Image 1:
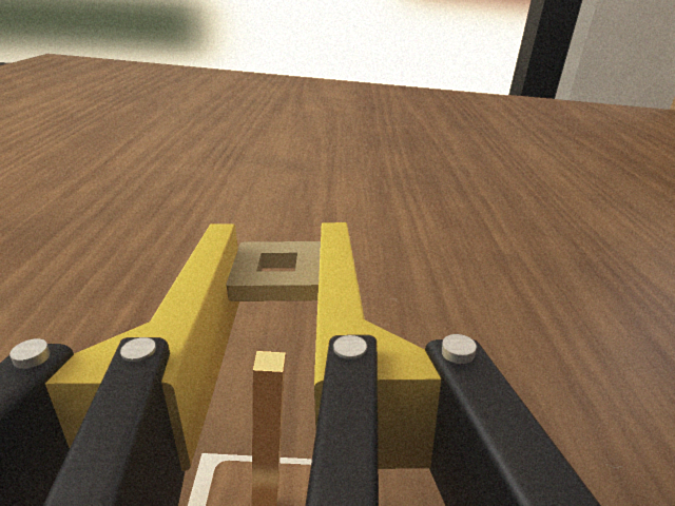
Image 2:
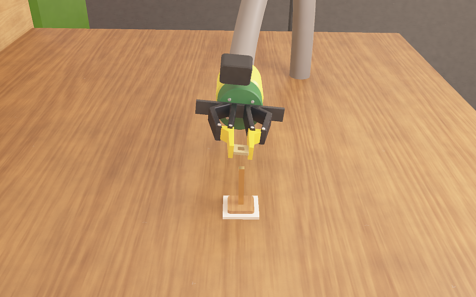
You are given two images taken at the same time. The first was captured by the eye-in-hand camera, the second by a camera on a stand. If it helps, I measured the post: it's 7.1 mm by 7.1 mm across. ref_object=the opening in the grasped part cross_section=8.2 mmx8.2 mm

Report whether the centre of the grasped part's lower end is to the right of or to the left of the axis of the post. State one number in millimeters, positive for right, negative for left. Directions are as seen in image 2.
-2
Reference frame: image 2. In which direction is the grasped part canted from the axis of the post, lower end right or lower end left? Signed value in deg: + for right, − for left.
-5
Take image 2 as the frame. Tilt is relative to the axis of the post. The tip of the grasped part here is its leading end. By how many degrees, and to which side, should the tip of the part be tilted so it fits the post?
5° to the right
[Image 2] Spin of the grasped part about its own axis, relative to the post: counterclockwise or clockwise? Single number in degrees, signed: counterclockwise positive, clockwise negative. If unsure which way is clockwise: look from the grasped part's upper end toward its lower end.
0
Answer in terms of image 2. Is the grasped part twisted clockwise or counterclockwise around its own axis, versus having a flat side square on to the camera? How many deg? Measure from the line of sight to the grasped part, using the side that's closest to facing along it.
Can't tell exactly from this view: probably between 9 deg clockwise and 20 deg counterclockwise. I'd look again from closer, or from another side.
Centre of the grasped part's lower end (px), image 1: [278, 277]
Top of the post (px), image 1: [269, 361]
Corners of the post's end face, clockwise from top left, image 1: [256, 350], [285, 352], [282, 371], [252, 370]
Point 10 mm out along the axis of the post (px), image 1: [270, 328]
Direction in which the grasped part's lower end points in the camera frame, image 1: [0.01, 0.88, 0.48]
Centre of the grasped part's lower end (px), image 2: [240, 151]
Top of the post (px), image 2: [241, 167]
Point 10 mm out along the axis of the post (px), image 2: [241, 161]
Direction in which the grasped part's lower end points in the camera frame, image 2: [-0.11, 0.85, 0.51]
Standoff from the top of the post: 25 mm
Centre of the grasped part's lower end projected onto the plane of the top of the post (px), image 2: [240, 167]
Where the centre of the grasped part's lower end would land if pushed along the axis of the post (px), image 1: [275, 363]
